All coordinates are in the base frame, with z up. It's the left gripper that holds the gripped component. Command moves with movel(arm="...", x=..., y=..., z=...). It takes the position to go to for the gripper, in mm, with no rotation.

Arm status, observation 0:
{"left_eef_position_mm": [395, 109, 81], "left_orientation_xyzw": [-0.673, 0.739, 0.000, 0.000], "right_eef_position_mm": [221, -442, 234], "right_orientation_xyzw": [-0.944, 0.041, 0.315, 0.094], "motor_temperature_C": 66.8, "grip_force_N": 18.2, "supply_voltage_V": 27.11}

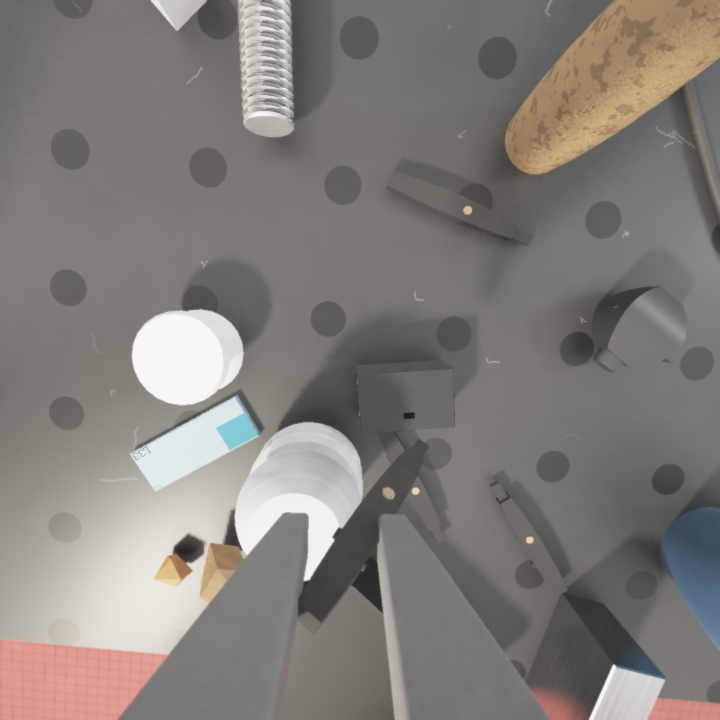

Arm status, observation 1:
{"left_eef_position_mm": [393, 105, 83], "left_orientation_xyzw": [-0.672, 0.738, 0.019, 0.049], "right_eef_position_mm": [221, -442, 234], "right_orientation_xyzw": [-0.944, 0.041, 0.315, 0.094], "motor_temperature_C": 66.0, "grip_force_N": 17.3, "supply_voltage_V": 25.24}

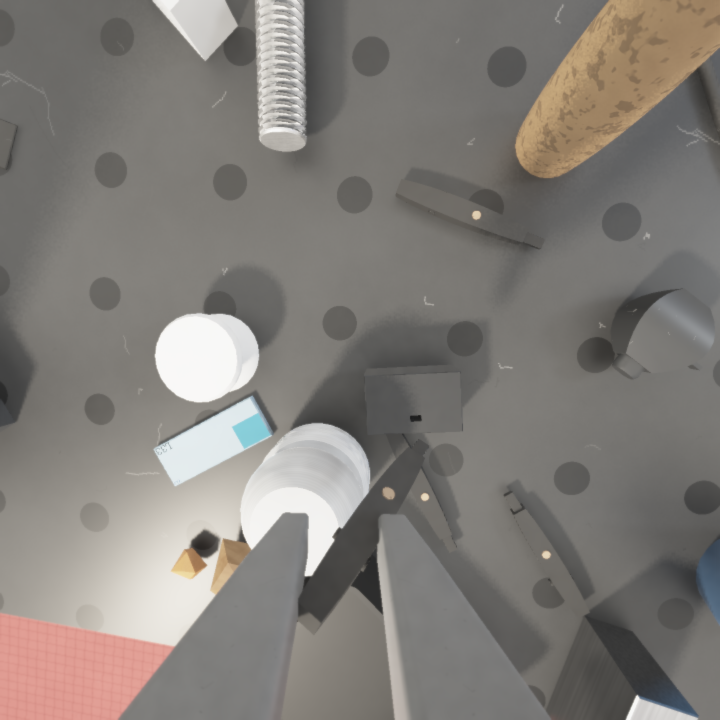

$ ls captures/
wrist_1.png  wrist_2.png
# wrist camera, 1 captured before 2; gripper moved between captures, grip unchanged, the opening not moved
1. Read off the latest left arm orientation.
[-0.672, 0.738, 0.019, 0.049]

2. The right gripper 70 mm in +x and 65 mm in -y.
movel(arm="right", x=291, y=-507, z=234)
